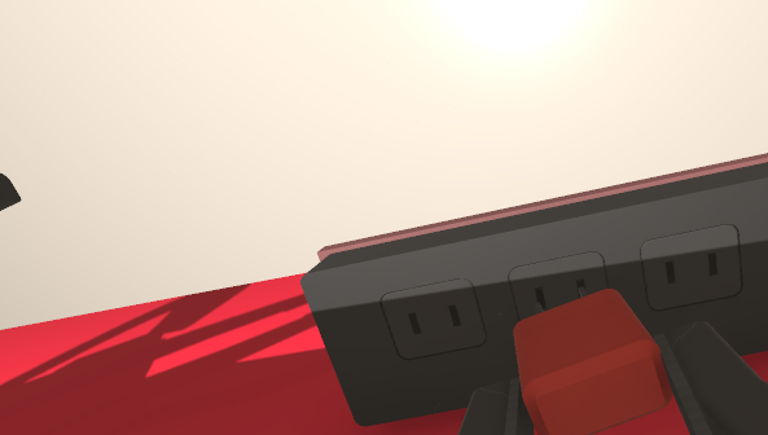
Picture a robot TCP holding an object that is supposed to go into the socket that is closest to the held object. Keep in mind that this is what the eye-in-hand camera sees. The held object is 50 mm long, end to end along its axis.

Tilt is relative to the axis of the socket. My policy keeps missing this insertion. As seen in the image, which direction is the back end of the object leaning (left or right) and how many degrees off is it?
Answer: Right, 5 degrees
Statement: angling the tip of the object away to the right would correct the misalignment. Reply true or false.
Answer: true
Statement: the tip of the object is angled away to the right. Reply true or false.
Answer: false
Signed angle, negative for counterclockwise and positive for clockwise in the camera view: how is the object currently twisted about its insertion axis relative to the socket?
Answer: -8°
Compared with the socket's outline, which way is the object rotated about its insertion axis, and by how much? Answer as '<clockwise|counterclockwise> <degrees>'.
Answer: counterclockwise 8
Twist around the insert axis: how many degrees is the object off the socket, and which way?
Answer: 8°, counterclockwise
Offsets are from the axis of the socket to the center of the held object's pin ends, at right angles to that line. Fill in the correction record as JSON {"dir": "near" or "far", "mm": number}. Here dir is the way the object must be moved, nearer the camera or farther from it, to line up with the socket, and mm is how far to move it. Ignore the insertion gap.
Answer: {"dir": "far", "mm": 2.0}
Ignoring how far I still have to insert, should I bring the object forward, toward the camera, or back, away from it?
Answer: I should bring it back.
